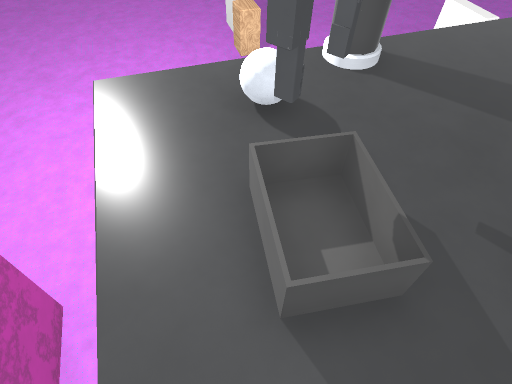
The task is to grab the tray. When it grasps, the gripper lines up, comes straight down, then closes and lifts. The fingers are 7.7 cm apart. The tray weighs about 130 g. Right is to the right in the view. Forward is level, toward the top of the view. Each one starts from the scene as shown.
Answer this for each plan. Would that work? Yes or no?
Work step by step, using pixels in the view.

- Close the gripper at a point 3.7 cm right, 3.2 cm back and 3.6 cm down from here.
Open fingertips: (332, 150) and (369, 107)
Their height above the table: 6.9 cm
Way in: clear.
Between the pads: nothing. They close 1.0 cm short of it.
Answer: No

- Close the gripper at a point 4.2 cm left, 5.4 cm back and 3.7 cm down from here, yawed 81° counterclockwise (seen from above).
Open fingertips: (237, 123) and (300, 167)
Their height above the table: 6.8 cm
Way in: clear.
Between the pads: nothing. They close 0.9 cm short of it.
Answer: No

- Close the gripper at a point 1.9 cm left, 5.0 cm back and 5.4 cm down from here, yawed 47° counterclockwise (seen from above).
Open fingertips: (281, 128) and (302, 185)
Their height above the table: 5.1 cm
Way in: clear.
The fingers overlap it by 0.8 cm from their tips.
Width at the pads: 0.3 cm
Once gripped, the pads press on it head-on.
Weight: about 130 g
Center of mass: (320, 220), 7.0 cm horizontally from the middle of where it's gripped
The pads can hold that.
Answer: Yes
